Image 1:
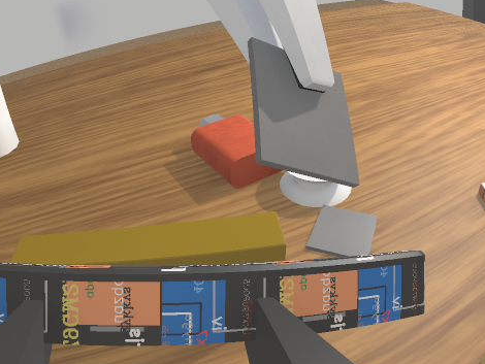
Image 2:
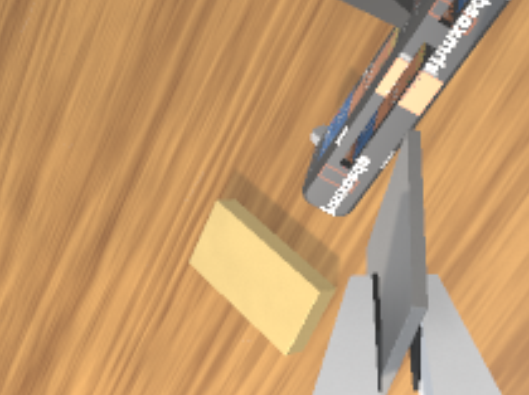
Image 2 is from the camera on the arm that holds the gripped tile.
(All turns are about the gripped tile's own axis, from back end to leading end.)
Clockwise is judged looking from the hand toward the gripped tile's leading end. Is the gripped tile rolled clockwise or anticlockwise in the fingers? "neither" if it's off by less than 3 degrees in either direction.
clockwise
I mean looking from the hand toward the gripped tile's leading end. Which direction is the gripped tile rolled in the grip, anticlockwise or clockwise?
clockwise
